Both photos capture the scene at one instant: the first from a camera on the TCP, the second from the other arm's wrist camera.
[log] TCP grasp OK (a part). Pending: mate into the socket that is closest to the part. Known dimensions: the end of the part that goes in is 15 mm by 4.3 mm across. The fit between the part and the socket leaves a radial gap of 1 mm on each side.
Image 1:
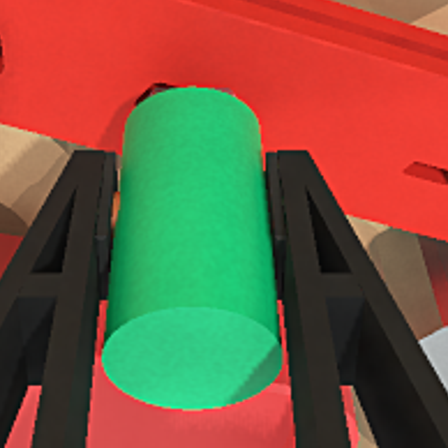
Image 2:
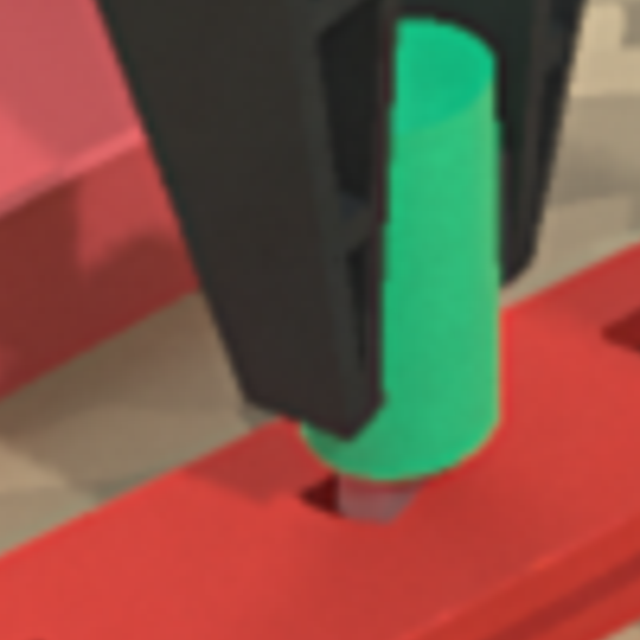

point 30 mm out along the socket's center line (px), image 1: [190, 273]
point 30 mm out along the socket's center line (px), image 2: [374, 194]
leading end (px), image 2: [403, 481]
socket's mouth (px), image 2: [386, 474]
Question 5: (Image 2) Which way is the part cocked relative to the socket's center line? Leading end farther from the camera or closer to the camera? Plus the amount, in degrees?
0°
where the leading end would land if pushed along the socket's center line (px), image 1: [192, 97]
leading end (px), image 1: [192, 98]
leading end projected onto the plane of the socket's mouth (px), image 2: [403, 482]
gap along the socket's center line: 0 mm
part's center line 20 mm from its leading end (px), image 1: [192, 199]
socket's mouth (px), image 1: [190, 107]
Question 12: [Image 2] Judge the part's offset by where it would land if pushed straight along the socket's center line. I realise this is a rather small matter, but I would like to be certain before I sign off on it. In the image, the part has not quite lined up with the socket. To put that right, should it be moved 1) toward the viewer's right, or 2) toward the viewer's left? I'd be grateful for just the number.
2
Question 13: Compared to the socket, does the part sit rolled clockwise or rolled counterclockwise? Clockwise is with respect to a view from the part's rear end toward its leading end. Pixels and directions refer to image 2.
counterclockwise
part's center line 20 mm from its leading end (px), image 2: [396, 296]
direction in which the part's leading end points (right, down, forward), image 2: [0.06, 0.92, 0.39]
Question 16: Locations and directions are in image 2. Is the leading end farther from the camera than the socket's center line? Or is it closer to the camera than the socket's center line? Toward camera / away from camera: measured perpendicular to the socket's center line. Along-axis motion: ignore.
closer
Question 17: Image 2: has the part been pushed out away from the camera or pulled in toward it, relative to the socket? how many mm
pulled in toward the camera, 1 mm
